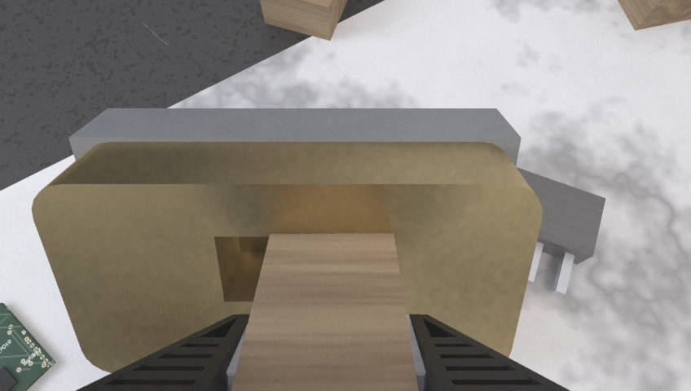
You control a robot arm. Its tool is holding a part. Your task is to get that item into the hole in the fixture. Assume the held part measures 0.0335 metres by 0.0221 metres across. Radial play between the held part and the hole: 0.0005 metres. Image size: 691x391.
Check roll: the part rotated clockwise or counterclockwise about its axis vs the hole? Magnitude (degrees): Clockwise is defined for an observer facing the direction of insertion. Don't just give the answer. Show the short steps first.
Across its tip, its midline runs from x=273, y=266 to x=391, y=266
Matched to the hole, that would run from x=273, y=266 to x=391, y=266
So it's rolled about 0°
So: 0 deg
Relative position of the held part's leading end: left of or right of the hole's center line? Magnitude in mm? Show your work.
Tip at x=332, y=266, hole at x=280, y=270
Gap along the axis ≈ 0.2 mm
Pushed straight in, it lands at x=332, y=265
Its miss has a component of 51.4 px right
Scale that way ≈ 3.53 px/mm
Offset = 51.4 / 3.53 = 14.6 mm
So: 14.6 mm right
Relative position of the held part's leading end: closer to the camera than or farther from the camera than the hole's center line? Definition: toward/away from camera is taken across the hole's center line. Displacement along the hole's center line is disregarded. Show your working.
Tip at x=332, y=266, hole at x=280, y=270
Gap along the axis ≈ 0.2 mm
Pushed straight in, it lands at x=332, y=265
Its miss has a component of 10.2 px closer to the camera
Scale that way ≈ 2.82 px/mm
Offset = 10.2 / 2.82 = 3.6 mm
So: closer
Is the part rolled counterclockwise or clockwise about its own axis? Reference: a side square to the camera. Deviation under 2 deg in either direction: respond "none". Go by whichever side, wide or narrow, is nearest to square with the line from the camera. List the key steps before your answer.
Across its tip, its midline runs from x=273, y=266 to x=391, y=266
Square to the camera, that would run from x=272, y=264 to x=391, y=268
So it's rolled about 3° counterclockwise
So: counterclockwise
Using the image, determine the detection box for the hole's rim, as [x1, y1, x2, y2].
[214, 236, 340, 301]
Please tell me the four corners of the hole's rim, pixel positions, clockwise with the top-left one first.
x=214, y=236, x=340, y=236, x=340, y=301, x=224, y=301
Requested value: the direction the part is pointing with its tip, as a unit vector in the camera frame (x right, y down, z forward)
[0.00, -0.48, 0.88]
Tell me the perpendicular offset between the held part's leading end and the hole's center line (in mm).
15.0
